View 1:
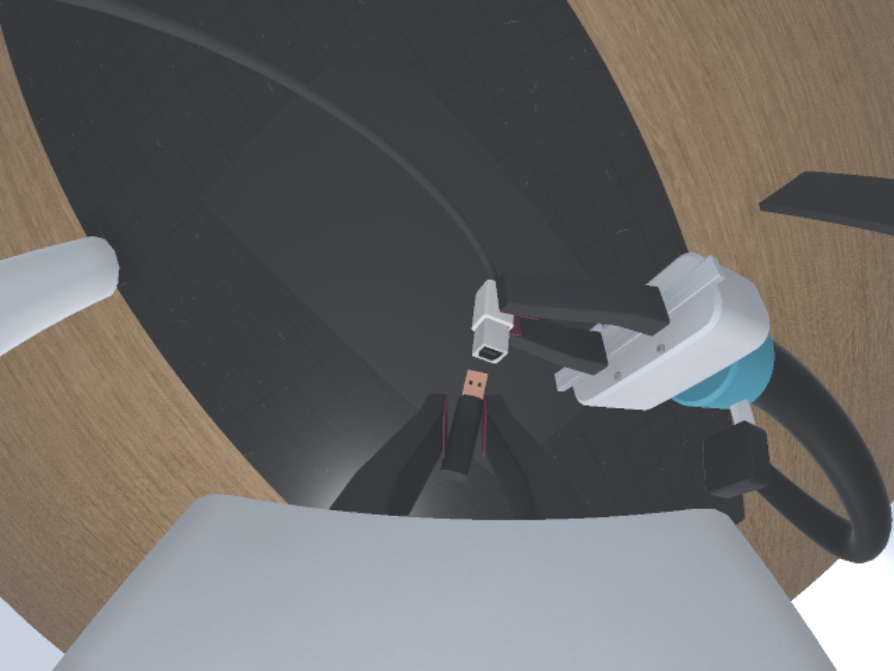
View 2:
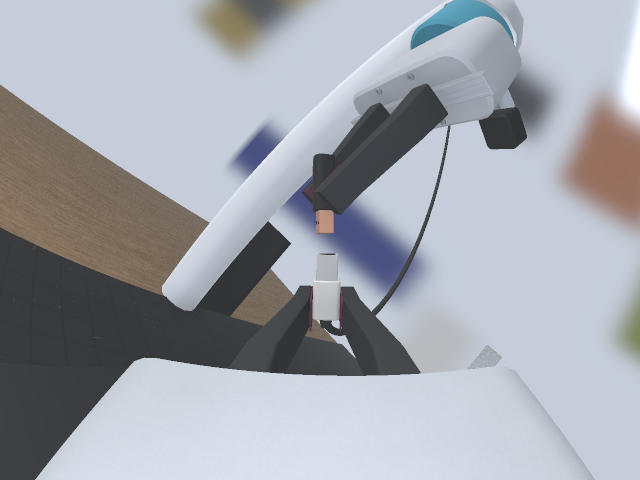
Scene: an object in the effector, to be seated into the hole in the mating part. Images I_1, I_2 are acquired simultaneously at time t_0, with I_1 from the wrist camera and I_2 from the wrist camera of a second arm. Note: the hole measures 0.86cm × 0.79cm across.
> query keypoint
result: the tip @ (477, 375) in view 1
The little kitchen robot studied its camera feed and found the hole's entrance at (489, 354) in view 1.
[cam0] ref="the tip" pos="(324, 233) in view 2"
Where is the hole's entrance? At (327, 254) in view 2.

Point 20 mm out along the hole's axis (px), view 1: (485, 397)
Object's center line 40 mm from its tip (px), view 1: (454, 470)
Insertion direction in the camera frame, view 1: [0.14, -0.82, 0.56]
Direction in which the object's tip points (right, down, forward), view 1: [0.23, -0.79, 0.56]
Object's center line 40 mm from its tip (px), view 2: (324, 160)
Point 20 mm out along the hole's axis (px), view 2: (328, 215)
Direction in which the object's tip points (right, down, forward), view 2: [0.00, 1.00, -0.05]
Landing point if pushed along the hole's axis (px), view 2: (323, 253)
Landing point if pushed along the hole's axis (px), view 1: (479, 353)
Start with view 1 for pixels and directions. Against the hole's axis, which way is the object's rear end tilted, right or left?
Left
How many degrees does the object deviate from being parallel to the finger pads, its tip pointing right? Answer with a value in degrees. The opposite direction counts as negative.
10.7
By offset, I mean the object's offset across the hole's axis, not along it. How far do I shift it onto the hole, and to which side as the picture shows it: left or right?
4 mm to the right
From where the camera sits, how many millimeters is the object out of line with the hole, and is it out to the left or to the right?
4 mm, to the left
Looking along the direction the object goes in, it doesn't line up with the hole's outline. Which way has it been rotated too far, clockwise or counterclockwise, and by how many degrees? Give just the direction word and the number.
counterclockwise 20.7
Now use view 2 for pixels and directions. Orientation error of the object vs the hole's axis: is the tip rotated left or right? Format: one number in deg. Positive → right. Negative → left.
1.0
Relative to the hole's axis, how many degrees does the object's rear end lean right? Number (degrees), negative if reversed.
-1.0
